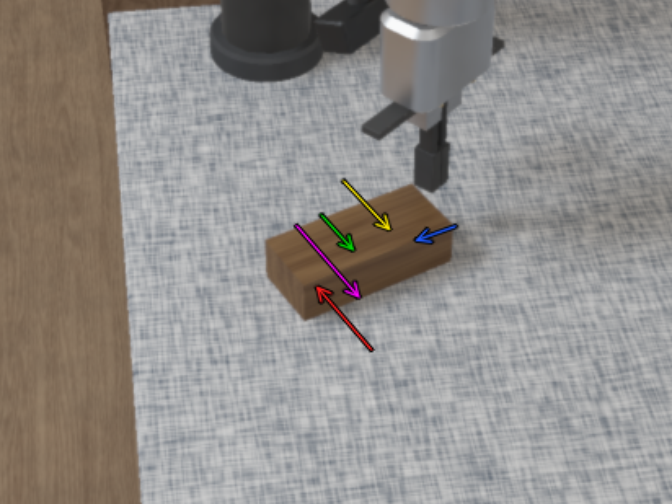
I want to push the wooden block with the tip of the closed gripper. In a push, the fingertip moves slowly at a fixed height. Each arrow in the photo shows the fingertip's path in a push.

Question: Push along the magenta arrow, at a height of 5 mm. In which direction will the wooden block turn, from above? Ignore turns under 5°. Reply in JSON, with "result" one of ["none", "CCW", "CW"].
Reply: {"result": "CCW"}
